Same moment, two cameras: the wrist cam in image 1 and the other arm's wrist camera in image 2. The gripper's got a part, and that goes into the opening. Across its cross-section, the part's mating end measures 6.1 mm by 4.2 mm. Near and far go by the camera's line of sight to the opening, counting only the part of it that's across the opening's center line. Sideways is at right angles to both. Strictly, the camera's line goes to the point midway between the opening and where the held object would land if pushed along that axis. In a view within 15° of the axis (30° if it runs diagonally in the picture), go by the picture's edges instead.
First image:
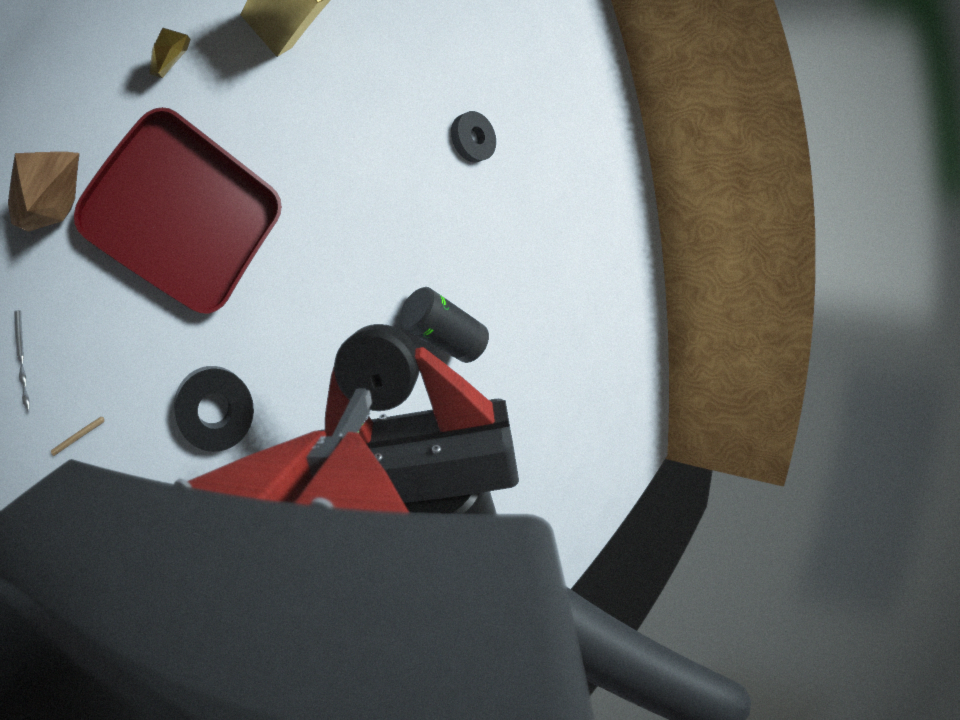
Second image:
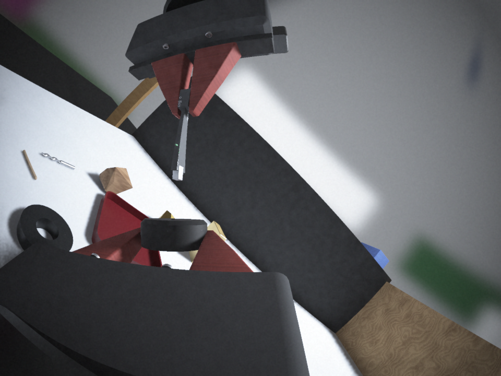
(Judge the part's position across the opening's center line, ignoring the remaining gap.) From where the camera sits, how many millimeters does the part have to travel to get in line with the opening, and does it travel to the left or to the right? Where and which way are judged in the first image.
1.5 mm, to the left
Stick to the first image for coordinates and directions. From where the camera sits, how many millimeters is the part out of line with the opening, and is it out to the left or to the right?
1.5 mm, to the right
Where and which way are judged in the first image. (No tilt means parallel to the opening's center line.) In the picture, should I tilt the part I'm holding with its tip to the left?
No
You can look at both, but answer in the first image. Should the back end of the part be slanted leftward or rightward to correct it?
It should be slanted leftward.
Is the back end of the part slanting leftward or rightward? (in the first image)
It slants rightward.
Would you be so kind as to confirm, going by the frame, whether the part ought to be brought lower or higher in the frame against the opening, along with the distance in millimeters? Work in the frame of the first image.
Lower, 1.7 mm
